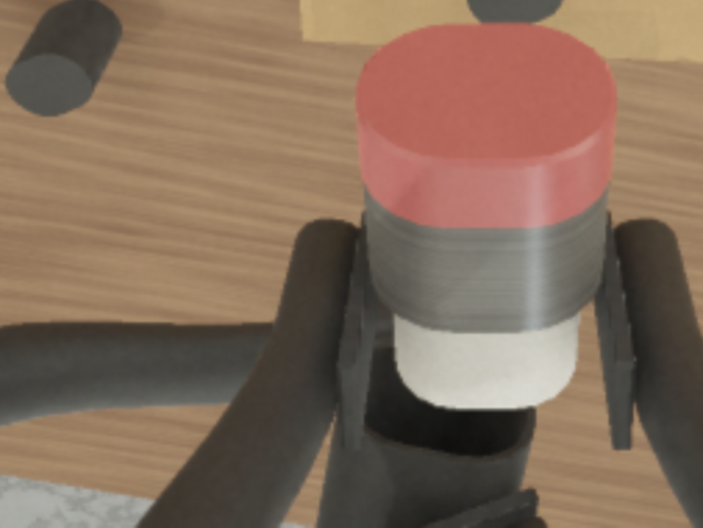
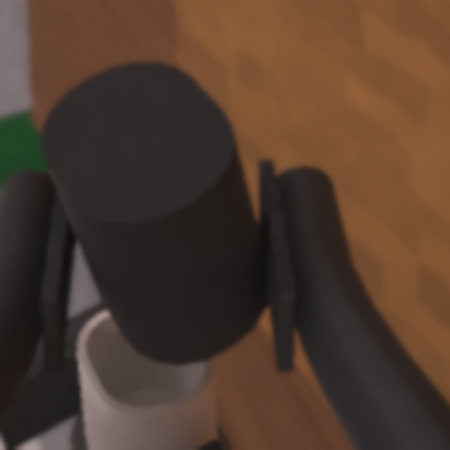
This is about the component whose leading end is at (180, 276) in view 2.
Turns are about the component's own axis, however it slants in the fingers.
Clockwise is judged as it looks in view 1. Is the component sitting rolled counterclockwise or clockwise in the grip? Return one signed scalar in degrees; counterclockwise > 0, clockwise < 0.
-29
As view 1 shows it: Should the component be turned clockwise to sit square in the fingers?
No
